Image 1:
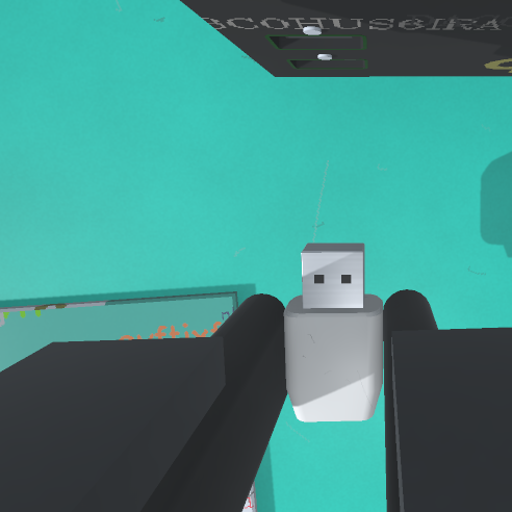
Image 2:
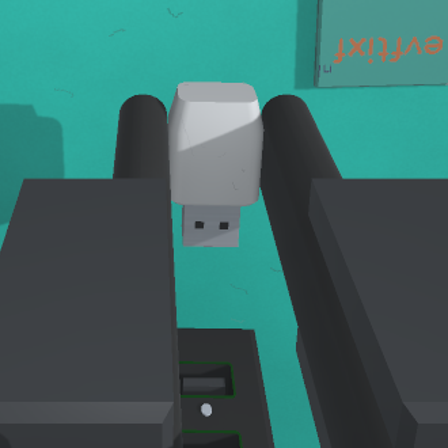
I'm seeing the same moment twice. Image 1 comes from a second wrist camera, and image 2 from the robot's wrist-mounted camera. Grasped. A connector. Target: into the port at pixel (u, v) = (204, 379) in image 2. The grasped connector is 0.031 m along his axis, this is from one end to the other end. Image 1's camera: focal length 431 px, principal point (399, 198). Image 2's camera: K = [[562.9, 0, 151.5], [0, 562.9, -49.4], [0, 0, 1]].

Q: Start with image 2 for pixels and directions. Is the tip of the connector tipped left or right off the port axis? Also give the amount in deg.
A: left, 1°
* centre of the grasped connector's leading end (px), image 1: (334, 246)
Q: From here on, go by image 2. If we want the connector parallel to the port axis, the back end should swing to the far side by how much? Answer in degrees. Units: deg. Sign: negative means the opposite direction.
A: -3
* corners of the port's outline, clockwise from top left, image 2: (175, 363), (230, 364), (233, 395), (176, 395)
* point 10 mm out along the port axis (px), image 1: (331, 127)
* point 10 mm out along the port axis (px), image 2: (205, 341)
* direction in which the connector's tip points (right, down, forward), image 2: [-0.02, 0.97, 0.23]
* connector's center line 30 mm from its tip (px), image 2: (216, 97)
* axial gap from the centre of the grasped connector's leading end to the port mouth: 30.5 mm
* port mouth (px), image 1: (329, 64)
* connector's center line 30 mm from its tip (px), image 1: (336, 401)
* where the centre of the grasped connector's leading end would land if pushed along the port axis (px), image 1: (328, 70)
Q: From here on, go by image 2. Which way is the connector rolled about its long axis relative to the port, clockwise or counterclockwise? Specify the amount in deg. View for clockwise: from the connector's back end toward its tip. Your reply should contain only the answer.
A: counterclockwise, 1°
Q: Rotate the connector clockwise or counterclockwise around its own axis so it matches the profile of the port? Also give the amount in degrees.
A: clockwise, 1°
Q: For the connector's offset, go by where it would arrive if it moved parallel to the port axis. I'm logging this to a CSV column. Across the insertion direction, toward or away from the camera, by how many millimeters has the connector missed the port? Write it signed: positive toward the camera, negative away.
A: -5.2
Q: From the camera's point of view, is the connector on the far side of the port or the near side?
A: The far side
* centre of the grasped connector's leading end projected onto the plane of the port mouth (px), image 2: (205, 354)
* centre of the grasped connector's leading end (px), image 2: (209, 237)
